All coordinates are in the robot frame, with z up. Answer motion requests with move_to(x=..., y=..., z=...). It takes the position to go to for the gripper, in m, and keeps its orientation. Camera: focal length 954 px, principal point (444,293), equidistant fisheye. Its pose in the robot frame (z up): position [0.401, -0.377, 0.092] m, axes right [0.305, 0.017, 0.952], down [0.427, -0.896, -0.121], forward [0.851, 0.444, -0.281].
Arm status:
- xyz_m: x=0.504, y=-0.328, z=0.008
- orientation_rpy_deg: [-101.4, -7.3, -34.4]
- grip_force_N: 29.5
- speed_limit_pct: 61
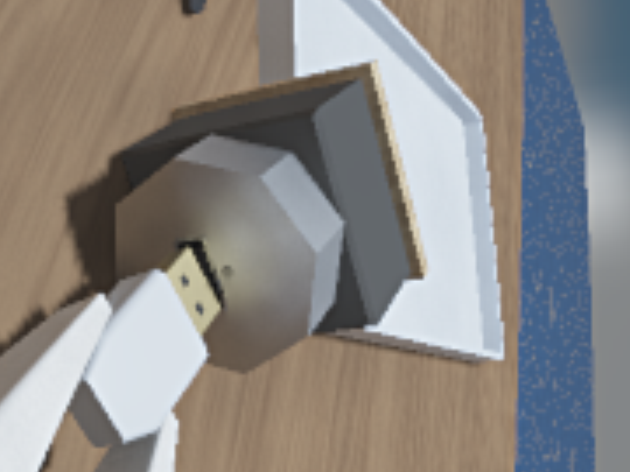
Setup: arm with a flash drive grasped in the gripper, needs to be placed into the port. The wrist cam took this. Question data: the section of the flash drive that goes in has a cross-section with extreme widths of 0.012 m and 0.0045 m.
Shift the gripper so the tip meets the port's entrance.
move_to(x=0.505, y=-0.326, z=0.008)
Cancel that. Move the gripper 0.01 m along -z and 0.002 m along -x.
move_to(x=0.502, y=-0.328, z=-0.002)
